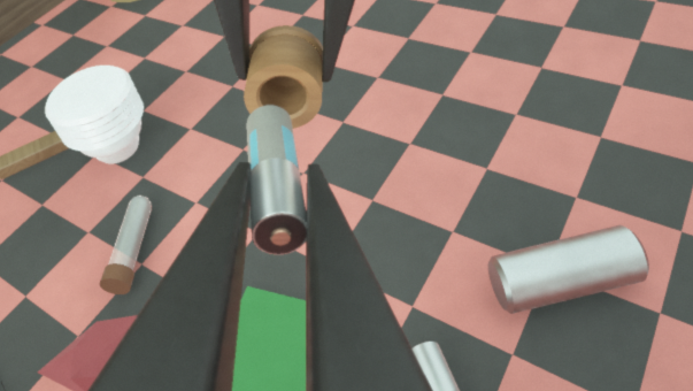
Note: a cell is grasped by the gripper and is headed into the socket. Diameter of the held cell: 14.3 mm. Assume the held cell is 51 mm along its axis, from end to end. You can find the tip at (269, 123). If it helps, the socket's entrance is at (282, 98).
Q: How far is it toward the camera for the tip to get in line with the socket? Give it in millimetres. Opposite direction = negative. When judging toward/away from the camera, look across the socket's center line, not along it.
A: -3.0
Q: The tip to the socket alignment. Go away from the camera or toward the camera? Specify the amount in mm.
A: away, 3.0 mm
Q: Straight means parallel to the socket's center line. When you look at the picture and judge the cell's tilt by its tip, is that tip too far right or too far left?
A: The tip is too far left.
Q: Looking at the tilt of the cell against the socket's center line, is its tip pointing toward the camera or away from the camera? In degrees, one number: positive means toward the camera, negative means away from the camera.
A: -4
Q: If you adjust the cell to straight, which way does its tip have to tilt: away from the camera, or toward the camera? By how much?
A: Toward the camera, 4 degrees
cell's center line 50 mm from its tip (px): (280, 234)
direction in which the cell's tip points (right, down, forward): [-0.09, -0.52, 0.85]
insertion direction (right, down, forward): [0.05, -0.56, 0.82]
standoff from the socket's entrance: 19.6 mm
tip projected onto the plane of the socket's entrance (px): (273, 90)
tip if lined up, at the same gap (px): (279, 132)
